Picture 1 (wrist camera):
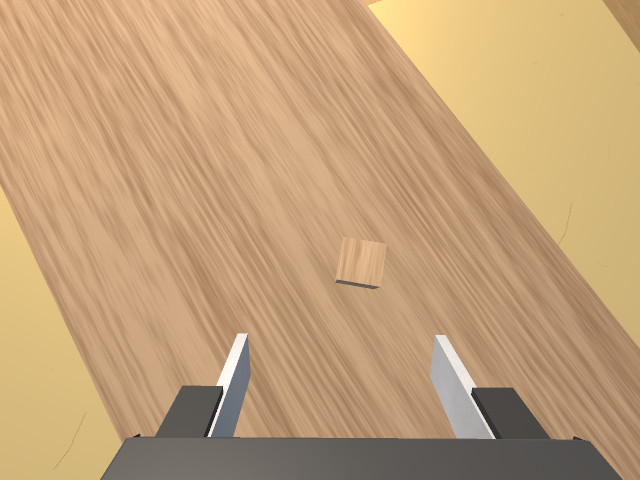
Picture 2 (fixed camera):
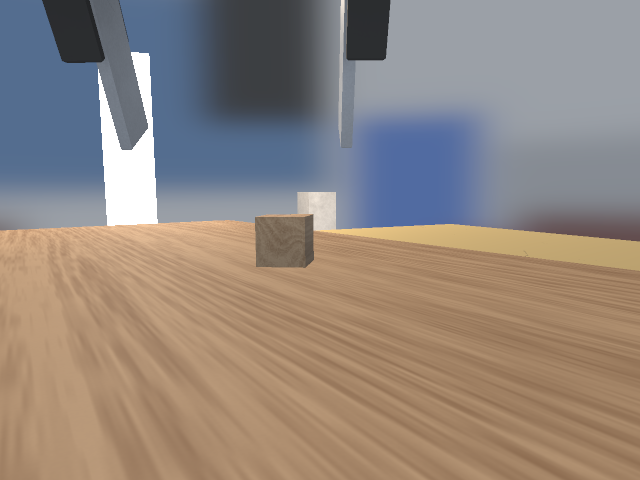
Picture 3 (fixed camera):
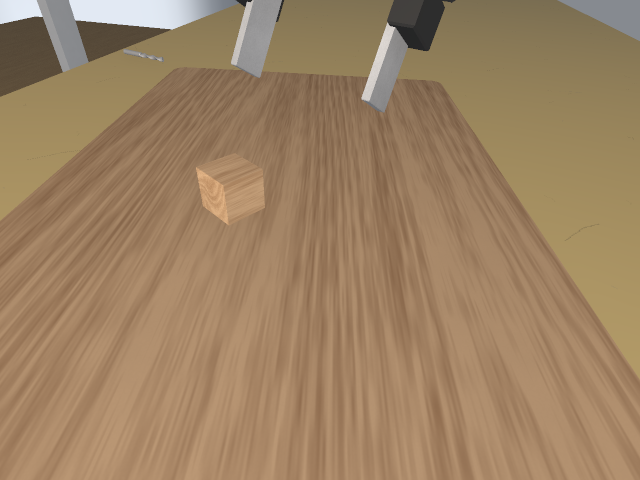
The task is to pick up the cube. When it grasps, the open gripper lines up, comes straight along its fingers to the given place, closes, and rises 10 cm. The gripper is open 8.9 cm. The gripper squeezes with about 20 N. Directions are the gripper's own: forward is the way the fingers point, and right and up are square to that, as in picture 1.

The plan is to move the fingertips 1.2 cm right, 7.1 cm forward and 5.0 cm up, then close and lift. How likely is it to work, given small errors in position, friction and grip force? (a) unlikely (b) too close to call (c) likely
a
